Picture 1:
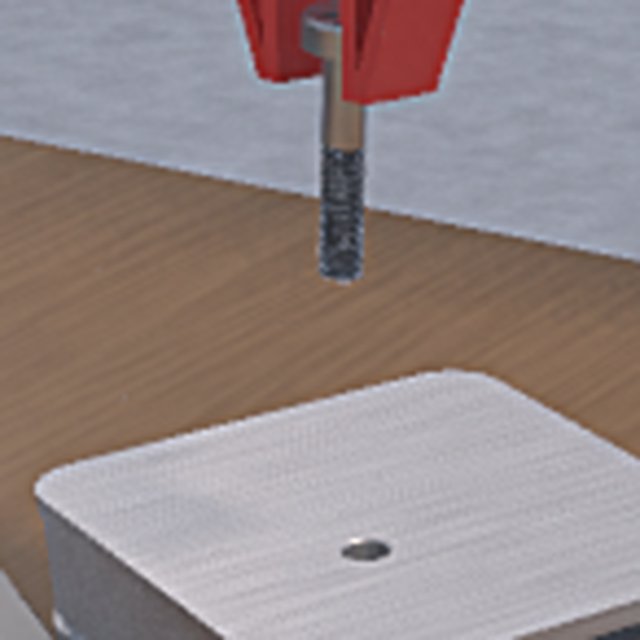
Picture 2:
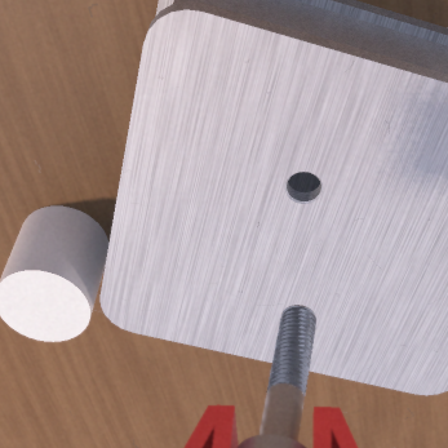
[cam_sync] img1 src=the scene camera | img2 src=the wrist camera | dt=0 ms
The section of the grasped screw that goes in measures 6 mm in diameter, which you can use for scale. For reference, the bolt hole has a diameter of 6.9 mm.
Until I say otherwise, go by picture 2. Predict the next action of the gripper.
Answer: Tilt the grasped screw's rear end 5° right and 2° towards the camera, pivoting on its tip. Shift the grasped screw 1.0 mm away from the camera. Then push it straight in.
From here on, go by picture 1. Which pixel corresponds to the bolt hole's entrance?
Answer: [366, 549]
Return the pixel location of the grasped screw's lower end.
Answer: [340, 274]
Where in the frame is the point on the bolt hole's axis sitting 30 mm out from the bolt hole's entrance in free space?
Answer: [351, 341]
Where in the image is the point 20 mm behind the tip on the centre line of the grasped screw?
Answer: [343, 122]
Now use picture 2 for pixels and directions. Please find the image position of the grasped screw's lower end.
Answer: [299, 317]
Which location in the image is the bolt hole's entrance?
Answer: [304, 187]
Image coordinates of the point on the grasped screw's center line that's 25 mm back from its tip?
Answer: [278, 434]
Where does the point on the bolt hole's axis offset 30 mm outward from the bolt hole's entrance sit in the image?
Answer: [300, 285]
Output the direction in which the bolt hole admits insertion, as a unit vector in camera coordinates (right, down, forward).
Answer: [0.01, -0.70, 0.72]
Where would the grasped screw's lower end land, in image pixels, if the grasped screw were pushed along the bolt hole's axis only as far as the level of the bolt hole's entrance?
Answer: [304, 183]
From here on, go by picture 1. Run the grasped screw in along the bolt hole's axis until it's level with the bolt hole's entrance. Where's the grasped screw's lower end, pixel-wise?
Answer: [360, 551]
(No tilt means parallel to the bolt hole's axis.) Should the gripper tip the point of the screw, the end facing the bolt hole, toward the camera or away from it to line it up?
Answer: Toward the camera
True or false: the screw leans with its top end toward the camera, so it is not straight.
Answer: True
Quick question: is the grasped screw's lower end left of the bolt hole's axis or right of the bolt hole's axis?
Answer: Left
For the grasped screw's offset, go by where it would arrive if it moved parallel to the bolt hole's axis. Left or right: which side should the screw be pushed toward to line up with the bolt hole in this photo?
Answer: right
